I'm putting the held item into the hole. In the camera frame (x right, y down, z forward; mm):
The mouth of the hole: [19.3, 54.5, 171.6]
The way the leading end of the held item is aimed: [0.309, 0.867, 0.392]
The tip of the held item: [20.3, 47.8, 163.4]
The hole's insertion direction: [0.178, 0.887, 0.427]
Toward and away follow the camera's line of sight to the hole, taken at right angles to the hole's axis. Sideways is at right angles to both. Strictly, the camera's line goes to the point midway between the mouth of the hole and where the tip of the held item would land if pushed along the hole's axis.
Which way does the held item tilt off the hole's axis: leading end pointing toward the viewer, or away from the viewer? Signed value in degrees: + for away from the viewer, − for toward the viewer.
-1
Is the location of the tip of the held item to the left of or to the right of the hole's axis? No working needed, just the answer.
Right
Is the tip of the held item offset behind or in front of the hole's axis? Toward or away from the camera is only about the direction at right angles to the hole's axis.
In front
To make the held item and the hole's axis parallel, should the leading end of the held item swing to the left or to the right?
Left
